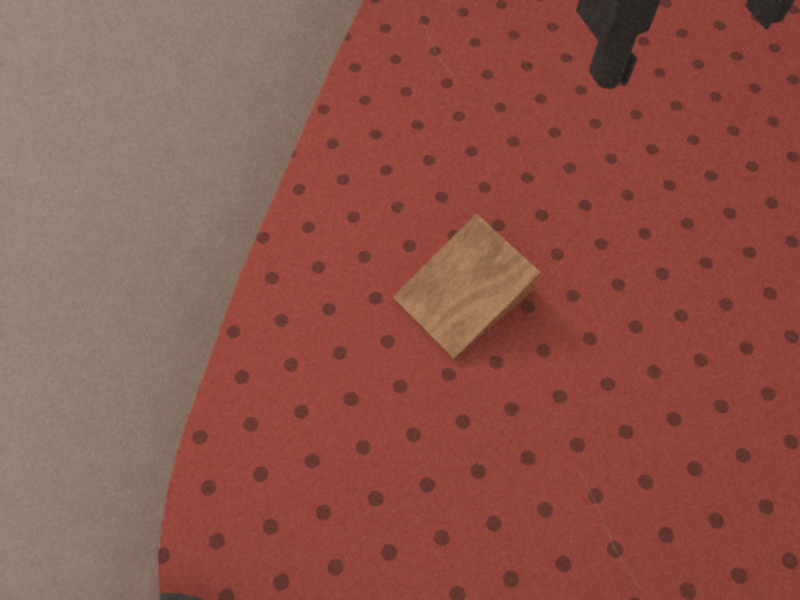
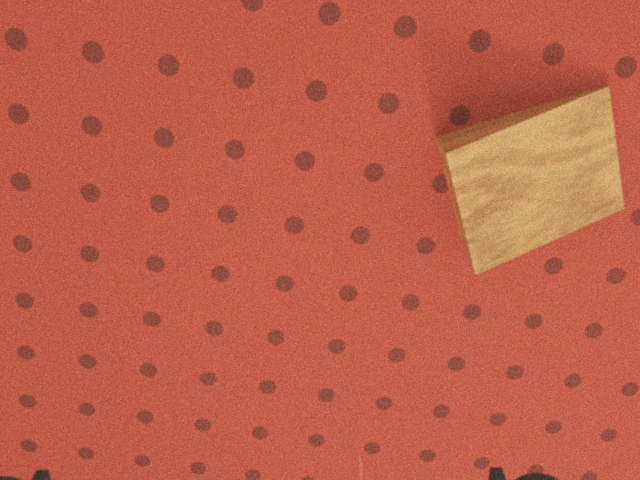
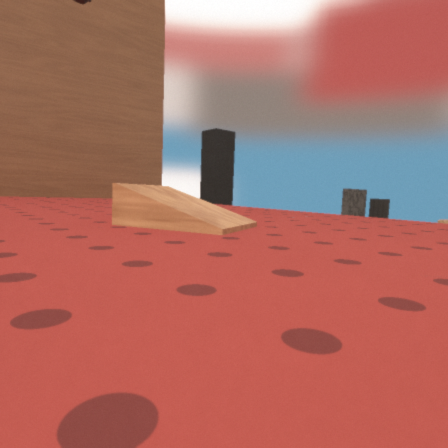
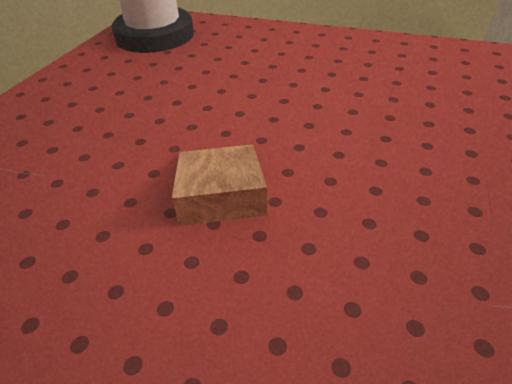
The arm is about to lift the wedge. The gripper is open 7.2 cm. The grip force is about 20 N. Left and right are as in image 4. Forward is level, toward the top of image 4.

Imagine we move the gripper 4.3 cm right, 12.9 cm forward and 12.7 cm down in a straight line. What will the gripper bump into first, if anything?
Nothing
